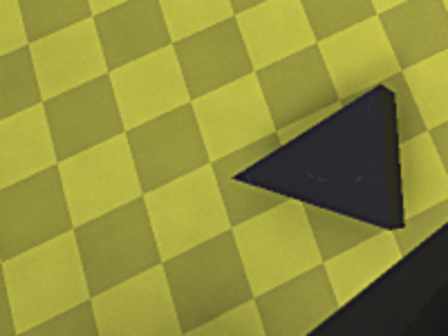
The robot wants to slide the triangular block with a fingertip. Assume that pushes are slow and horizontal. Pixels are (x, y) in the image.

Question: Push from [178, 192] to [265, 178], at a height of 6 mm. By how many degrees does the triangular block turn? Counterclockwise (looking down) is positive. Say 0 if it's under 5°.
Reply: 0
